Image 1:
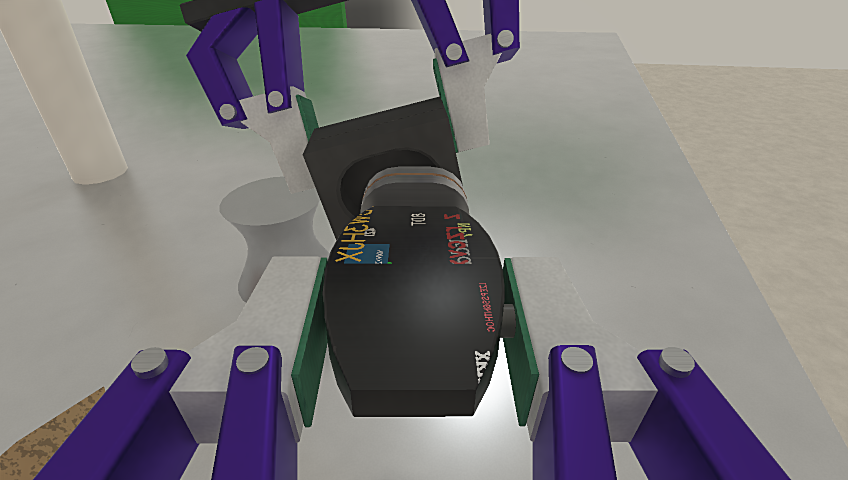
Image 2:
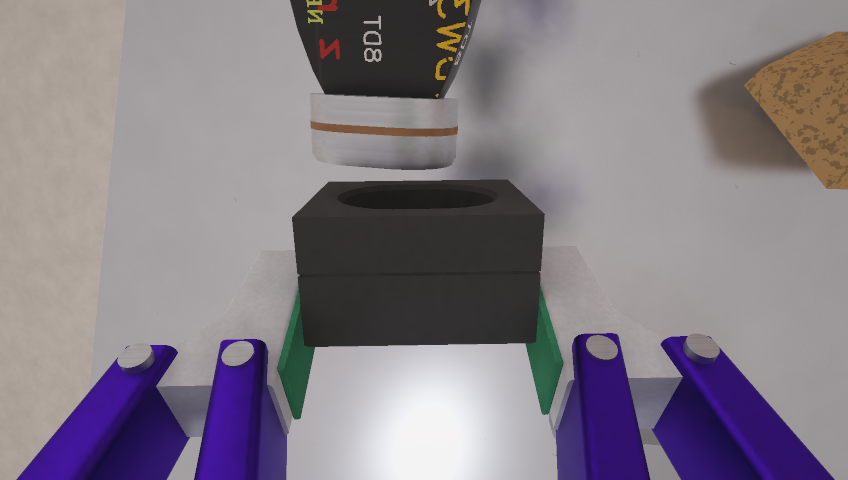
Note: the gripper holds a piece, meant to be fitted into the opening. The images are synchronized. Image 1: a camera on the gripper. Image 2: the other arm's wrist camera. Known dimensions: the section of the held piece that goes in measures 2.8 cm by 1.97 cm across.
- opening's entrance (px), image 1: [390, 189]
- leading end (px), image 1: [415, 198]
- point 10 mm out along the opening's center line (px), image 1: [390, 204]
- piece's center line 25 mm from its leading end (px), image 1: [414, 244]
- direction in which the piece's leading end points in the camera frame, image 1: [-0.01, -0.50, 0.86]
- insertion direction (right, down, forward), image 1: [-0.06, -0.51, 0.86]
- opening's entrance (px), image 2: [418, 195]
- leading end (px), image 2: [383, 160]
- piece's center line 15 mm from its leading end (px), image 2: [384, 78]
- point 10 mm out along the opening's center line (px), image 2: [417, 143]
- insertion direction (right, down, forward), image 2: [0.01, 0.95, 0.30]
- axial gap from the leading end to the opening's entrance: 6.7 mm
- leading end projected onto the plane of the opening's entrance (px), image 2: [385, 194]
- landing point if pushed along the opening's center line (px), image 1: [413, 188]
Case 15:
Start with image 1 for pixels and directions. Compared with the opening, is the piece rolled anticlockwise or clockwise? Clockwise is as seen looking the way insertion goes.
clockwise
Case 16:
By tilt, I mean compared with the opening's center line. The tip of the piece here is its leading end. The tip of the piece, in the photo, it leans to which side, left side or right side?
right
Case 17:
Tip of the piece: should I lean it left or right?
Left.
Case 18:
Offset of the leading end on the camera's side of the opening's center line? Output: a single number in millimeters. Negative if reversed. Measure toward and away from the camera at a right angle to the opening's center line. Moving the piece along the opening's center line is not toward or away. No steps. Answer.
0.0
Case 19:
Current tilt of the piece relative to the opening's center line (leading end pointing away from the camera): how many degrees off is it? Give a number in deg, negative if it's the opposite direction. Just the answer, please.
0.5
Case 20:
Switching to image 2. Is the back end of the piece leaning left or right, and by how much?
Right, 2.7°
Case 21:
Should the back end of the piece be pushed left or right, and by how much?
Left, 2.7°
